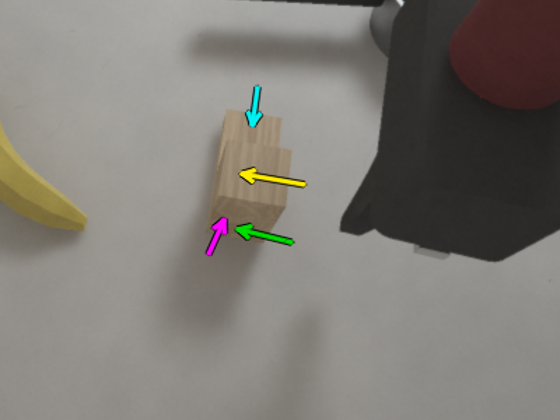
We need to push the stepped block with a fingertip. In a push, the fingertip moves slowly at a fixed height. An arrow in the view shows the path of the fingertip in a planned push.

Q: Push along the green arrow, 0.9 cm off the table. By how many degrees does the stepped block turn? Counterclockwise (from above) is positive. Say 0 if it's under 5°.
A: -26
